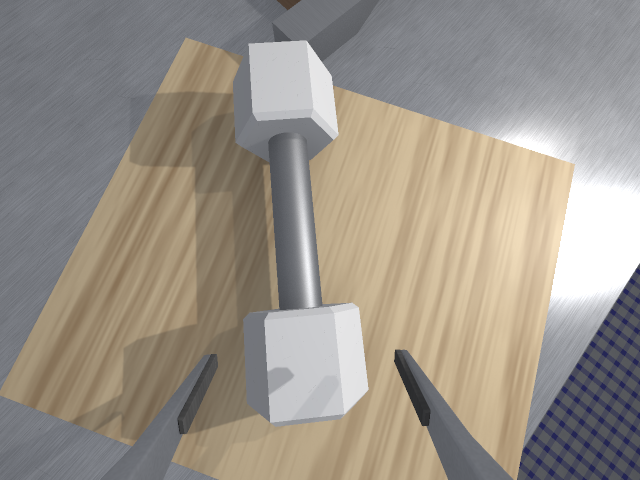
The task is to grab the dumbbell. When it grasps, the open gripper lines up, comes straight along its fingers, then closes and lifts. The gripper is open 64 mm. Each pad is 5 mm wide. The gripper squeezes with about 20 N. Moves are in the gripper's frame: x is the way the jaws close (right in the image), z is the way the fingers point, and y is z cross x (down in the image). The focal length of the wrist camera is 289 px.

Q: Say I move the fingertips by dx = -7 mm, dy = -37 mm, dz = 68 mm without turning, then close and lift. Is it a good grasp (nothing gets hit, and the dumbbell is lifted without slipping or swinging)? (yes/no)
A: no
